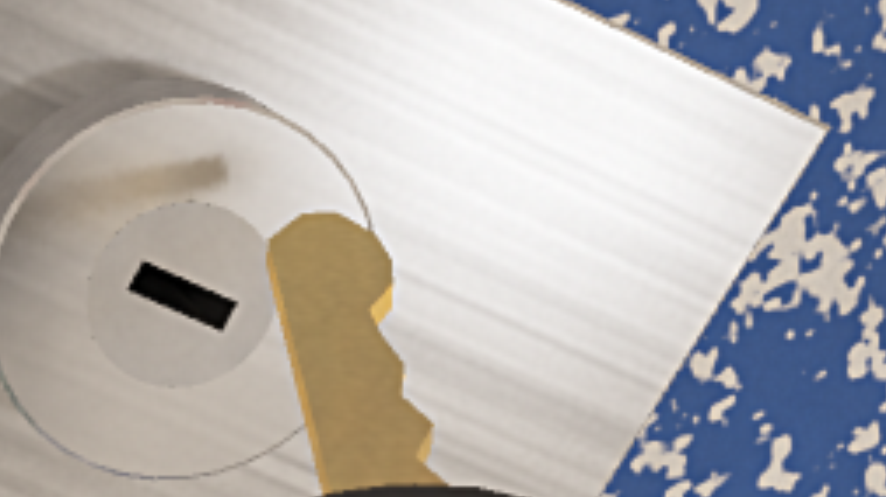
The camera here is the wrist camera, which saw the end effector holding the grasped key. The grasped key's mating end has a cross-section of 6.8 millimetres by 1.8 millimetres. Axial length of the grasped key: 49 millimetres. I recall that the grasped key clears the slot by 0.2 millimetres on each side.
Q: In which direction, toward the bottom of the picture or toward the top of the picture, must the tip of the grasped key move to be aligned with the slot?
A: down

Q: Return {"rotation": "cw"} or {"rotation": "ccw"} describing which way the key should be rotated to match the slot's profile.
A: {"rotation": "cw"}

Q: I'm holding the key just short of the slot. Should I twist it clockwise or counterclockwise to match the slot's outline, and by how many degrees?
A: Clockwise, 30 degrees.

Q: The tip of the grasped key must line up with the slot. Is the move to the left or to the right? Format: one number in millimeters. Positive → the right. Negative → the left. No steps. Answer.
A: -5

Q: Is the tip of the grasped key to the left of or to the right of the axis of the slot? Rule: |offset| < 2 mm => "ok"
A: right

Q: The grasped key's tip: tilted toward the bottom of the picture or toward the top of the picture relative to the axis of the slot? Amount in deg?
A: up, 17°

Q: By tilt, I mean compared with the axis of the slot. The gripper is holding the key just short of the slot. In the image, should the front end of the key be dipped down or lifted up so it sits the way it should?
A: down

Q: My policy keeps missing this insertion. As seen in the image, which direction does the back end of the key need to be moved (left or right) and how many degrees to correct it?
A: Right, 8 degrees
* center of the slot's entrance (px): [182, 296]
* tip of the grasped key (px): [318, 225]
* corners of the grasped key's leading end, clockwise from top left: [301, 213], [336, 211], [334, 237], [300, 239]
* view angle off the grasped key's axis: 31°
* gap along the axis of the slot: 9 mm
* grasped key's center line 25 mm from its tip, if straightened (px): [479, 336]
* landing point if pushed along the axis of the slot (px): [273, 194]
